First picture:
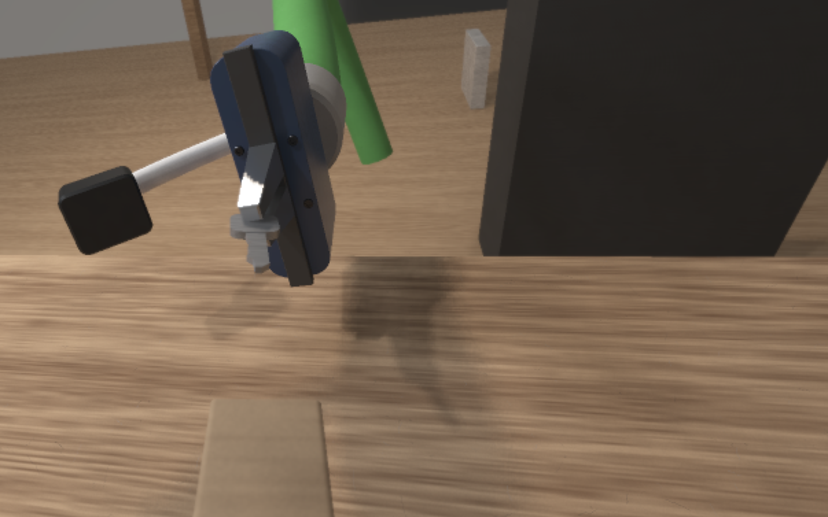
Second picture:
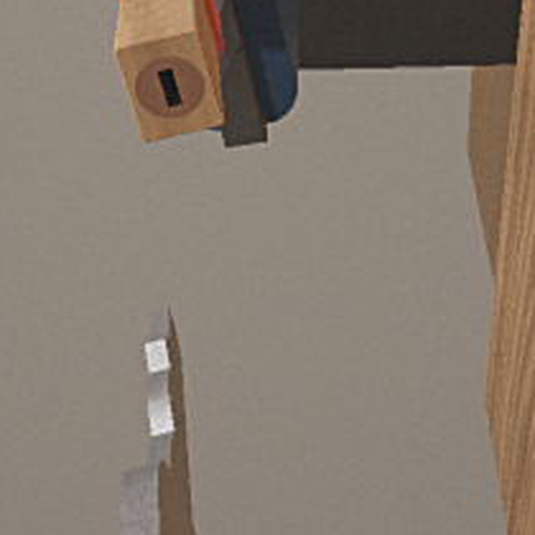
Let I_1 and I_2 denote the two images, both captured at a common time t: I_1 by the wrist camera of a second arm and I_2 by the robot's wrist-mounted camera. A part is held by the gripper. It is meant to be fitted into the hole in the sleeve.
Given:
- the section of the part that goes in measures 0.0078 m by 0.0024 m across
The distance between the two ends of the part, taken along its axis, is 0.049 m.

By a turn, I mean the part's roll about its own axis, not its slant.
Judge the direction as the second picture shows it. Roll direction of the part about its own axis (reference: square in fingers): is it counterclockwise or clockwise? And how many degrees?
counterclockwise, 18°
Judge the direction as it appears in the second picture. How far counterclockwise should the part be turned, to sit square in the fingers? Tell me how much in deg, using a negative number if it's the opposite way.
-18
